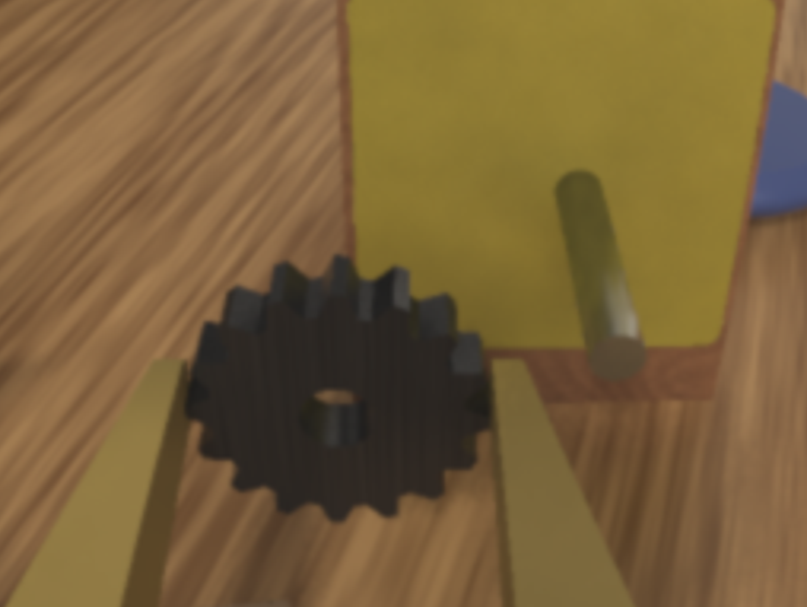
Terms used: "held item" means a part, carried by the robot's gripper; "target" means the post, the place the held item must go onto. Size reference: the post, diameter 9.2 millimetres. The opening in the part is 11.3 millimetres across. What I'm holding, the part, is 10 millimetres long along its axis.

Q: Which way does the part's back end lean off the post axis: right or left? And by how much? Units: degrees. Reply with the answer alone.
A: 0°
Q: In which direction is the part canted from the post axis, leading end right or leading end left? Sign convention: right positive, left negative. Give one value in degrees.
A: 0
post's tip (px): (617, 358)
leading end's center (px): (340, 376)
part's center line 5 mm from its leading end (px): (338, 398)
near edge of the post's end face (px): (618, 335)
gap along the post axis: 3 mm
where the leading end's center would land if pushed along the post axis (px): (341, 363)
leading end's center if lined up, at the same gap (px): (620, 371)
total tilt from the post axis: 0°
